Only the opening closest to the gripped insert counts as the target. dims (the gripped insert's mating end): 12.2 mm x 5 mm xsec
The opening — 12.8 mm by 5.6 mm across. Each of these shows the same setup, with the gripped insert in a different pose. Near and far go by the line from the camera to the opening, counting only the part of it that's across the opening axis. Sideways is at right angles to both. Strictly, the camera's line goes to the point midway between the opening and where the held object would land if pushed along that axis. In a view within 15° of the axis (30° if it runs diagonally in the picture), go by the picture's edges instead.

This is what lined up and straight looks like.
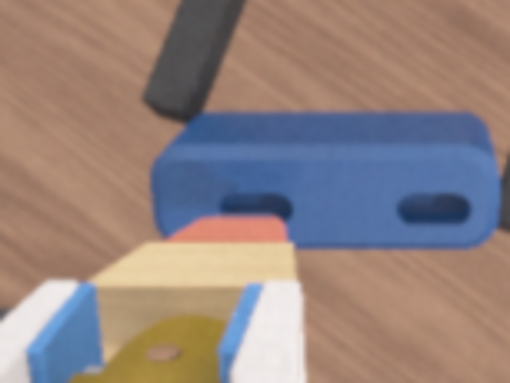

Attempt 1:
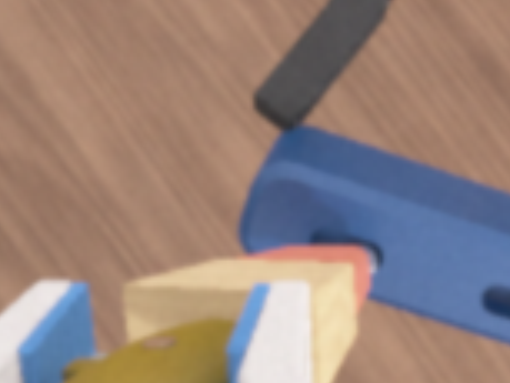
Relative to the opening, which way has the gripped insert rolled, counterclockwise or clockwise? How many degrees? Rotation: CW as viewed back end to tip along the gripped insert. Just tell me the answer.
Counterclockwise, 23.3°
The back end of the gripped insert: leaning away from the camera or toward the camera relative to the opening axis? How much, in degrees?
Toward, 2.2°
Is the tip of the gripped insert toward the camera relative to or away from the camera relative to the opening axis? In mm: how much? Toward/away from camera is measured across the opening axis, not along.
0.0 mm
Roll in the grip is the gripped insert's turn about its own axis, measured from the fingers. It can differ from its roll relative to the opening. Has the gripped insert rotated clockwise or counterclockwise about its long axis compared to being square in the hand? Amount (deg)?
Counterclockwise, 2.8°
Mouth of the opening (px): (346, 250)
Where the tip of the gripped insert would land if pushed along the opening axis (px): (344, 249)
